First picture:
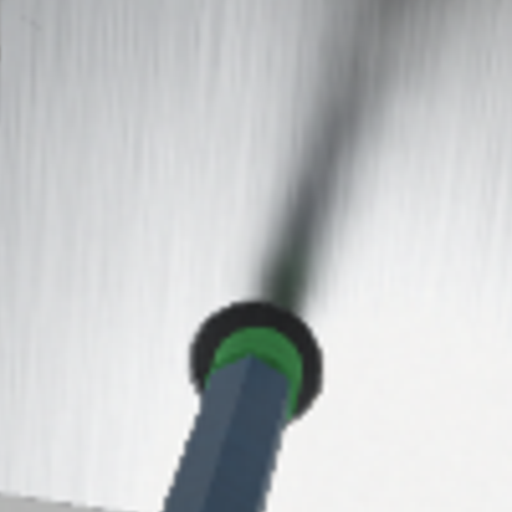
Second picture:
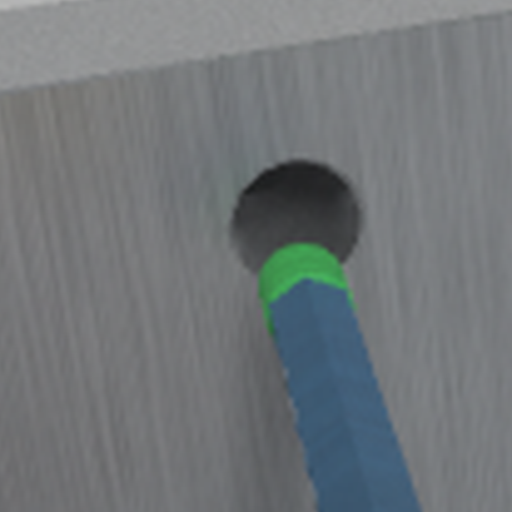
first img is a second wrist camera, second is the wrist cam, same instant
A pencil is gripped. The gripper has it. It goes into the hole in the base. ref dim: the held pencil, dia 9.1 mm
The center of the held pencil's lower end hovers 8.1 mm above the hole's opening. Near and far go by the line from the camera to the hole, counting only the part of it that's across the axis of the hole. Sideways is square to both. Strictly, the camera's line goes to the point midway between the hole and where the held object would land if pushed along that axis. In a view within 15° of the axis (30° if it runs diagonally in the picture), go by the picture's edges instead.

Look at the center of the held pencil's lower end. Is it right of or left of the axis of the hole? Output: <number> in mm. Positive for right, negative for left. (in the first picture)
0.3
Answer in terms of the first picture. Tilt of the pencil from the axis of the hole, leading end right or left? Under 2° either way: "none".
Left
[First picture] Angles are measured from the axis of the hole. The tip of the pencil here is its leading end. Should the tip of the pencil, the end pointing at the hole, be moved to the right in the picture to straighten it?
Yes
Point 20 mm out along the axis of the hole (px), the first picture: (221, 436)
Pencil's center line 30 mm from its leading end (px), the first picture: (226, 472)
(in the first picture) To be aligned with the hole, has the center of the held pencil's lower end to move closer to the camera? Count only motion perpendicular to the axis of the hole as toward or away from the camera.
No
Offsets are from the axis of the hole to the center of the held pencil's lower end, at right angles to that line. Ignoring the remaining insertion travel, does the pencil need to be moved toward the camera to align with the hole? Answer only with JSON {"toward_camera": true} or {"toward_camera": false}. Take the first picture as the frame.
{"toward_camera": false}
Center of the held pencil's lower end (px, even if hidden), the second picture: (300, 281)
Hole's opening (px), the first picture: (255, 366)
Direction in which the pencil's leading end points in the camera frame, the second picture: [-0.17, -0.38, 0.91]
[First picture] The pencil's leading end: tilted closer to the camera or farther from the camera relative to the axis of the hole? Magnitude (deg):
Farther, 3°
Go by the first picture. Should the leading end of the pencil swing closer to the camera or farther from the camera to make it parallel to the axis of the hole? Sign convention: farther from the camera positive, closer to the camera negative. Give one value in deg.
-3
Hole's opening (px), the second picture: (297, 226)
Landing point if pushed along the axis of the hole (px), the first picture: (271, 340)
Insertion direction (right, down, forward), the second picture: [-0.23, -0.34, 0.91]
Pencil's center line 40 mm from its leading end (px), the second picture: (350, 451)
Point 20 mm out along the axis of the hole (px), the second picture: (330, 287)
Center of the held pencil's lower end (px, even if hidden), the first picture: (258, 366)
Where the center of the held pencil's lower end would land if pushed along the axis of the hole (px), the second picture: (288, 257)
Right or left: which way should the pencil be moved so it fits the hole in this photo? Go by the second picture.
right
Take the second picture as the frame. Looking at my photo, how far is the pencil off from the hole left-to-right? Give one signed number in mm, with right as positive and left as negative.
-2.4 mm
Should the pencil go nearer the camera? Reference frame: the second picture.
Yes
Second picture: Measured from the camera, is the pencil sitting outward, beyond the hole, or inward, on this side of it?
Outward
